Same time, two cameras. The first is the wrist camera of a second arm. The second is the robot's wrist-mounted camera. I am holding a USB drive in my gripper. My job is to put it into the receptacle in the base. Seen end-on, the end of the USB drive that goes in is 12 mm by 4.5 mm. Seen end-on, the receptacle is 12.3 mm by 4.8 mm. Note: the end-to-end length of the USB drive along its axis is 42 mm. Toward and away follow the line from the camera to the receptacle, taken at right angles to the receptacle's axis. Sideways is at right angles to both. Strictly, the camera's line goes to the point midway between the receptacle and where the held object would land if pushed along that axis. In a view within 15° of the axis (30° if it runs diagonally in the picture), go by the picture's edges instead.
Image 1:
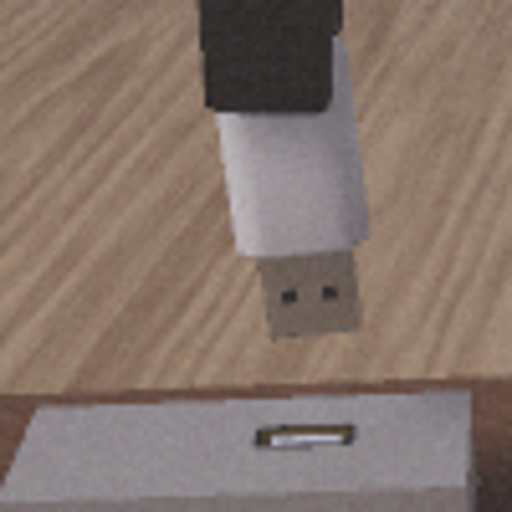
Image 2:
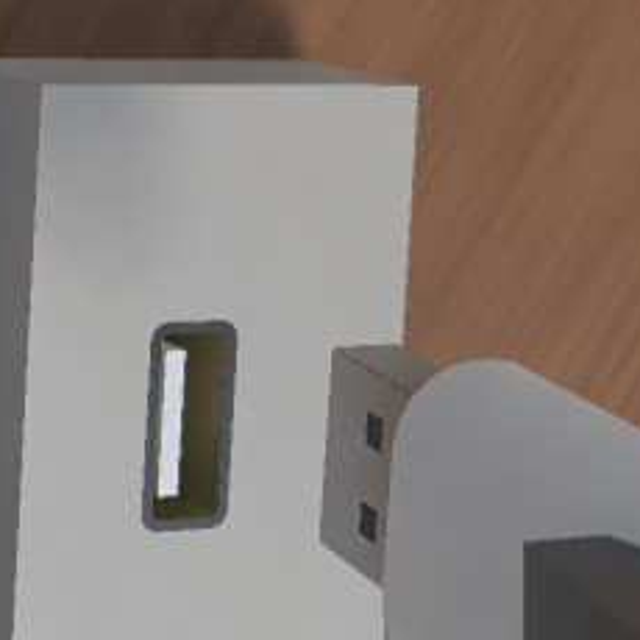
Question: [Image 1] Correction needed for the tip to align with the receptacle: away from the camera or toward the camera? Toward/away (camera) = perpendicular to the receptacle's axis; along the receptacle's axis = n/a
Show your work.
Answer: Image 1: tip at (316, 329), receptacle at (305, 436)
Image 2: tip at (357, 442), receptacle at (189, 426)
Let g be the gap along the axis, d the offset away from image 1's camera, and s the offset to the right in image 1
s ≈ 2.9 mm
In image 1 it looks 13.7 mm out along the axis: 0.89 g + 0.45 d = 13.7
In image 2 it looks 9.1 mm out along the axis: 0.53 g - 0.69 d - 0.49 s = 9.1
Solving: g = 16.6 mm, d = -2.5 mm
Answer: Away
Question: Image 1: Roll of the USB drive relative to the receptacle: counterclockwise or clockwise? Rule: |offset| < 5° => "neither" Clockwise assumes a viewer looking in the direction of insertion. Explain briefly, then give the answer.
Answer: Across its tip, its midline runs from (271, 334) to (361, 324)
Matched to the receptacle, that would run from (271, 333) to (361, 325)
So it's rolled about 1° counterclockwise
Answer: neither
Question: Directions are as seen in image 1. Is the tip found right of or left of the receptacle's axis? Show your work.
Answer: Tip at (316, 329), receptacle at (305, 436)
Gap along the axis ≈ 16.7 mm
Pushed straight in, it lands at (327, 442)
Its miss has a component of 21.4 px right
Scale that way ≈ 7.4 px/mm
Offset = 21.4 / 7.4 = 2.9 mm
Answer: Right
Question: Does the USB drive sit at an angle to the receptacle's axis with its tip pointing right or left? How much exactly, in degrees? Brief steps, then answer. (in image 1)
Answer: Tip at (316, 329)
20 mm back along its center line: (295, 184)
If it were straight, that would be at (303, 186)
The difference has a component of 7.5 px left
At about 7.82 px/mm, that's 7.5 / 7.82 = 1.0 mm
Its rear end leans asin(1.0 / 20) = 3° that way, so its tip points right
Answer: Right, 3°
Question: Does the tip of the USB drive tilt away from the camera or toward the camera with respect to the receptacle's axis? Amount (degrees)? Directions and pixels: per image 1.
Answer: Toward, 3°
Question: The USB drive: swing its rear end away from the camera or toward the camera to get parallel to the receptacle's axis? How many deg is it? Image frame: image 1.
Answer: Toward, 3°
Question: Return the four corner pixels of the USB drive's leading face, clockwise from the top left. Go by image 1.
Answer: (273, 327), (362, 318), (360, 331), (269, 340)
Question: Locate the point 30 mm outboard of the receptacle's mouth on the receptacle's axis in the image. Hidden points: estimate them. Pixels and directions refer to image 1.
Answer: (284, 230)
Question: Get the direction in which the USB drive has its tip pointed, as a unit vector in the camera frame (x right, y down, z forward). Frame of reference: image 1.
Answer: [0.08, 0.92, 0.39]
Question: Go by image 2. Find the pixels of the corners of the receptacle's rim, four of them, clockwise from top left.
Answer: (161, 334), (227, 331), (216, 516), (151, 521)
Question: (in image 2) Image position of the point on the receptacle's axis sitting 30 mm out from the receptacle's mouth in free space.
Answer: (453, 568)
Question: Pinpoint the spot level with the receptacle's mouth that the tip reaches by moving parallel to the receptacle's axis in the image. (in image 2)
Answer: (220, 376)
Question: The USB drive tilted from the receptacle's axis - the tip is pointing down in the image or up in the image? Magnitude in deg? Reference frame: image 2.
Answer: Up, 4°
